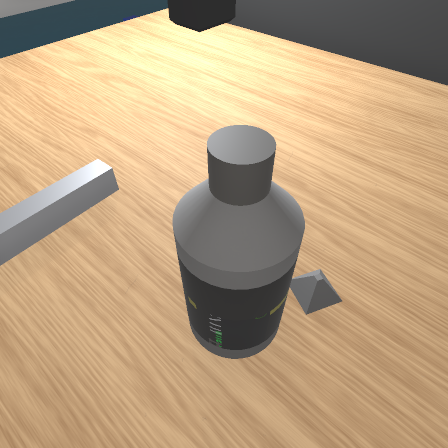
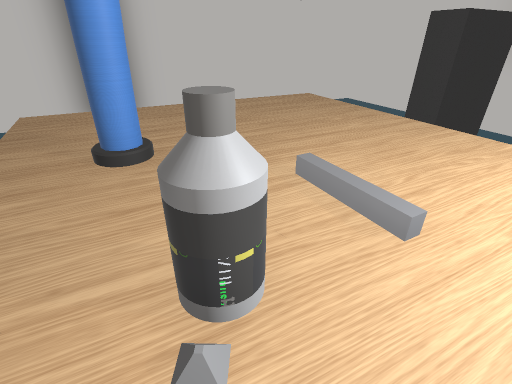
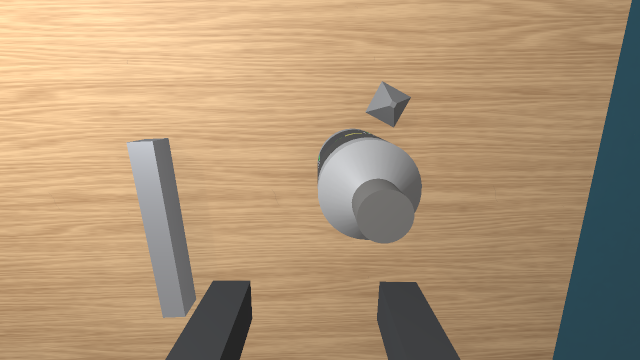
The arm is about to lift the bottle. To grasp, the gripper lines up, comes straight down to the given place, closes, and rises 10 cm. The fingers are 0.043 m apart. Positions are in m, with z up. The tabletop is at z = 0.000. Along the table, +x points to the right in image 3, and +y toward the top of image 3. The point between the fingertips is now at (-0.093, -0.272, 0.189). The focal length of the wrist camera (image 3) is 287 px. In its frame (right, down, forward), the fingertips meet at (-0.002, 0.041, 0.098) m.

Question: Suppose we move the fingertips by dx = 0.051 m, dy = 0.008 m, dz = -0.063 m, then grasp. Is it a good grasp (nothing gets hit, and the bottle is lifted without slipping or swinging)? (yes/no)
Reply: no

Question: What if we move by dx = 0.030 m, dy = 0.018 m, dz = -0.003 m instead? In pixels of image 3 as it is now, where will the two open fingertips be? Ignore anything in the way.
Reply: (340, 245) and (466, 247)

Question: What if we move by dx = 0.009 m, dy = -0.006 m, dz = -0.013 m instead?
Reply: (282, 290) and (392, 291)
